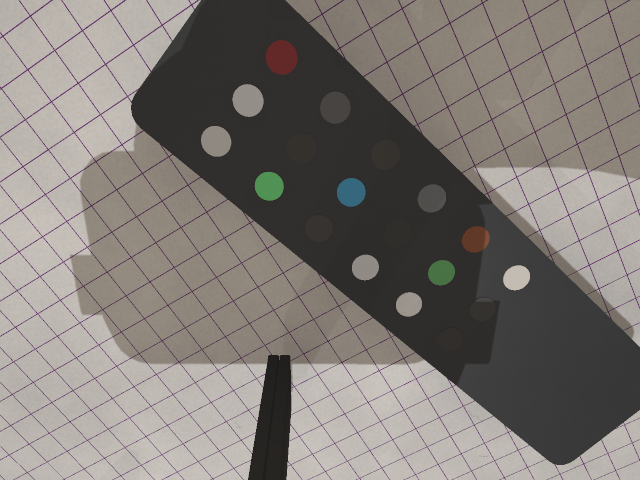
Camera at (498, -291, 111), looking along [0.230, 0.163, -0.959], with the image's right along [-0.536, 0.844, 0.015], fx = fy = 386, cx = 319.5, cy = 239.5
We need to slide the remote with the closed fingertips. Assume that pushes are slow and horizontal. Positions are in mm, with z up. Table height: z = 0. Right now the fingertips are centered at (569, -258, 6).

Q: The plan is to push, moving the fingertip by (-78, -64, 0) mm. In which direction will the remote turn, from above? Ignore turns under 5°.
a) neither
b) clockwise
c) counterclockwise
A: b

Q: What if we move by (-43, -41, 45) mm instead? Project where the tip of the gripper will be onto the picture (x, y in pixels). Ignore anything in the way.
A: (176, 249)

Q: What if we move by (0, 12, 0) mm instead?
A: (312, 398)

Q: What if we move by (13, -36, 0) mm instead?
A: (158, 358)

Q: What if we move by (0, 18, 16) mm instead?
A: (329, 444)
